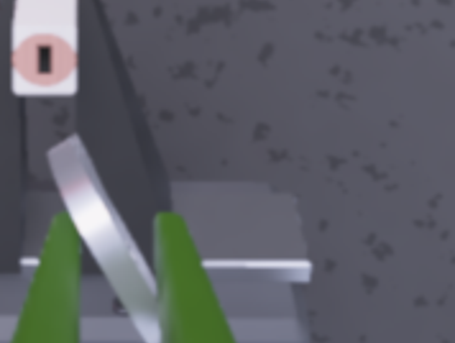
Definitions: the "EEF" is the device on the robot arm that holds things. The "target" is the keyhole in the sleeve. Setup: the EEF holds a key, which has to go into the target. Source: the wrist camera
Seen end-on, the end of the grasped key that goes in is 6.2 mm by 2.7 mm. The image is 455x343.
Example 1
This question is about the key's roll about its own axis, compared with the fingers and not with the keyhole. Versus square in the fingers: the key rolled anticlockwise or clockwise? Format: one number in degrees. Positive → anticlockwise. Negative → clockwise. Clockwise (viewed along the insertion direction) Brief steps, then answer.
Across its tip, its midline runs from (65, 146) to (78, 138)
Square in the fingers, that would run from (64, 142) to (79, 142)
So it's rolled about 30° anticlockwise
=> 30

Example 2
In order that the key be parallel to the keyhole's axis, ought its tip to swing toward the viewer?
yes

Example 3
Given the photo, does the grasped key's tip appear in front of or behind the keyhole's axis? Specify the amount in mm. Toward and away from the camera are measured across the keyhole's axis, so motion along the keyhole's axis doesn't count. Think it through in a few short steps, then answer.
Tip at (72, 142), keyhole at (44, 59)
Gap along the axis ≈ 26.3 mm
Pushed straight in, it lands at (74, 58)
Its miss has a component of 2.7 px toward the viewer
Scale that way ≈ 4.43 px/mm
Offset = 2.7 / 4.43 = 0.6 mm
=> in front, 0.6 mm

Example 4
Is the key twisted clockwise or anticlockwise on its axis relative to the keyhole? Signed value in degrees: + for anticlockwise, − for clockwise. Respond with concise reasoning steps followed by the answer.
Across its tip, its midline runs from (65, 146) to (78, 138)
Matched to the keyhole, that would run from (64, 143) to (79, 142)
So it's rolled about 29° anticlockwise
=> 29

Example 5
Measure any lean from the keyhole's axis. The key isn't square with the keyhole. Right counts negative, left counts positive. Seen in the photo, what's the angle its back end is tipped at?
-7°
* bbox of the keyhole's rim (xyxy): [36, 45, 52, 74]
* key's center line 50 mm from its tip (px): (118, 258)
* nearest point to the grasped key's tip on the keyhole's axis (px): (38, 144)
